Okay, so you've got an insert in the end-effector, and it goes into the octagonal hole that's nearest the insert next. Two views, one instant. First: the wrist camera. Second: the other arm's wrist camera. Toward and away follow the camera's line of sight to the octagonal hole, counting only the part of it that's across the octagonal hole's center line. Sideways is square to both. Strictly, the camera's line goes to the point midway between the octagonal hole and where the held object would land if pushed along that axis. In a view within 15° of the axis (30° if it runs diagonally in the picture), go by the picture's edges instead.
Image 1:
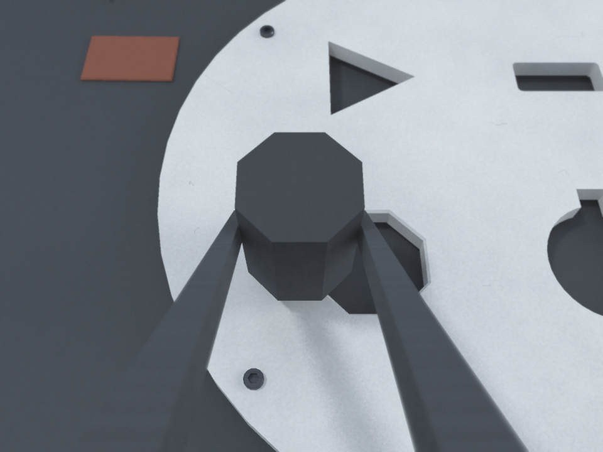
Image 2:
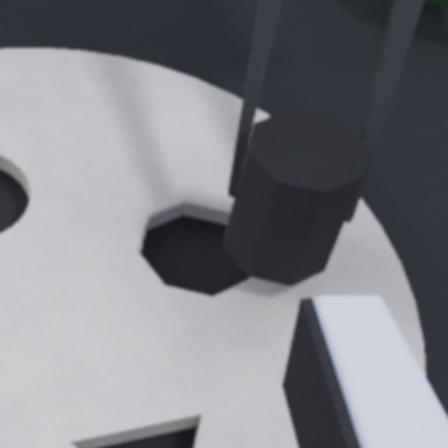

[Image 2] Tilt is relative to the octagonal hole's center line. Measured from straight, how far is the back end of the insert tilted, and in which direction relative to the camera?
2°, away from the camera

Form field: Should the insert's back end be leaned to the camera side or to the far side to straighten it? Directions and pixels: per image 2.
The back end should be leaned 2° to the camera side.
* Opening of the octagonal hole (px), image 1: [370, 260]
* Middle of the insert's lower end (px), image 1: [299, 252]
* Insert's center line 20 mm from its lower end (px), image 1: [299, 217]
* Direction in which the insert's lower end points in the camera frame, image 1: [0.00, 0.45, 0.89]
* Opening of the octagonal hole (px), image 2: [199, 246]
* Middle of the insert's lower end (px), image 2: [275, 244]
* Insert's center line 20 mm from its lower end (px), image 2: [292, 192]
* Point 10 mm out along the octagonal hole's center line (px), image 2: [204, 223]
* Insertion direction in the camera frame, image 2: [-0.01, 0.64, 0.77]
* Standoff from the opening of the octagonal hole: 6.9 mm
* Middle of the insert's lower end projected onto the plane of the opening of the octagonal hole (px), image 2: [270, 259]
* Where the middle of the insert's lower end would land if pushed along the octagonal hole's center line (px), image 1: [299, 263]

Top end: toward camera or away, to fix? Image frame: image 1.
away
